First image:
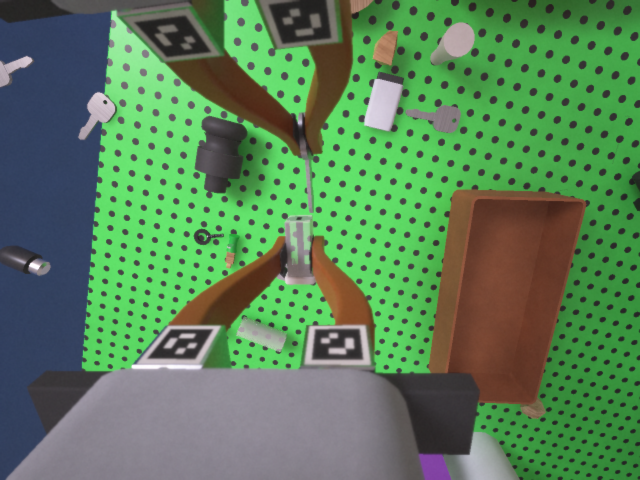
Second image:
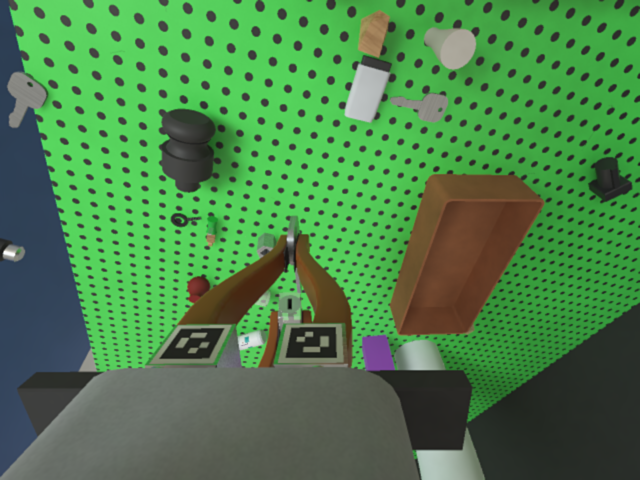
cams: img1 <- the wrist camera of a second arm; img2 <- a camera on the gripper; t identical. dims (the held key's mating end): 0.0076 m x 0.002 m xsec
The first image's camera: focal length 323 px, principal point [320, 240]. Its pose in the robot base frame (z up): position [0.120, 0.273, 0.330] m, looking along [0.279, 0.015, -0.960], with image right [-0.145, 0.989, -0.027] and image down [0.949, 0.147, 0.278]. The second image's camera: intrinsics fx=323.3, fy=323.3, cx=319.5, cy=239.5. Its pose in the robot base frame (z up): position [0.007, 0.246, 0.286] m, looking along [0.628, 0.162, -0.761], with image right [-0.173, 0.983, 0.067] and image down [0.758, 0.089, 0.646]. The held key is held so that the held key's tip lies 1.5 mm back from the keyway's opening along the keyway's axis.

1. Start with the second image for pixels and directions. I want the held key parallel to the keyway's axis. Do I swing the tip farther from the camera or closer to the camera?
farther
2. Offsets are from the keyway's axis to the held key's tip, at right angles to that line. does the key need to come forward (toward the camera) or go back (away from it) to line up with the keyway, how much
forward, 7.3 mm
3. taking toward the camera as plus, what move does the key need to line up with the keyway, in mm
+7.3 mm
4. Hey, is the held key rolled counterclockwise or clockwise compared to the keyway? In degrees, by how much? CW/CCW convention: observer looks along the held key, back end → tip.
clockwise, 6°
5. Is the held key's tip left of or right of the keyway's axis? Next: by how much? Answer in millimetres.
right, 6.8 mm
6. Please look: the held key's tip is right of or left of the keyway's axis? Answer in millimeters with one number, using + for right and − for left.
6.8
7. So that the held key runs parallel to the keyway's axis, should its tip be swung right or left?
left
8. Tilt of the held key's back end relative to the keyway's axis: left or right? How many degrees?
left, 2°
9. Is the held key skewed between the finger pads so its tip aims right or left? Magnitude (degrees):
0°
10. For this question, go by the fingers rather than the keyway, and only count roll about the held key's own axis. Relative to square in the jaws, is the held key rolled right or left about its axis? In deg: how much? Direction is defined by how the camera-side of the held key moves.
left, 2°
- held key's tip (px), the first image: [311, 212]
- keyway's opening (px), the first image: [299, 218]
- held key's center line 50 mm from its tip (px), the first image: [305, 115]
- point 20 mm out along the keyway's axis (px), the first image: [297, 180]
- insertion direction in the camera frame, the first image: [0.03, 0.96, 0.27]
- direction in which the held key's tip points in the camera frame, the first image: [0.06, 0.97, 0.23]
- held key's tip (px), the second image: [300, 291]
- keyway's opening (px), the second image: [289, 304]
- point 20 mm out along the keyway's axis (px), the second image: [287, 280]
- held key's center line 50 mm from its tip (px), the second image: [292, 224]
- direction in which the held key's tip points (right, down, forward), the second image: [0.04, 0.79, 0.61]
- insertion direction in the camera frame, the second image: [0.01, 0.77, 0.64]
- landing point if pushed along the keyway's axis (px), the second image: [300, 293]
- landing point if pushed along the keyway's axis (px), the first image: [312, 215]
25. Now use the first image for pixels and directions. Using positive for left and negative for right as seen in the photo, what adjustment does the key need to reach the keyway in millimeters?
+6.9 mm
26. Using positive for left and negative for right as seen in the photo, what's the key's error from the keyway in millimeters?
-6.9 mm
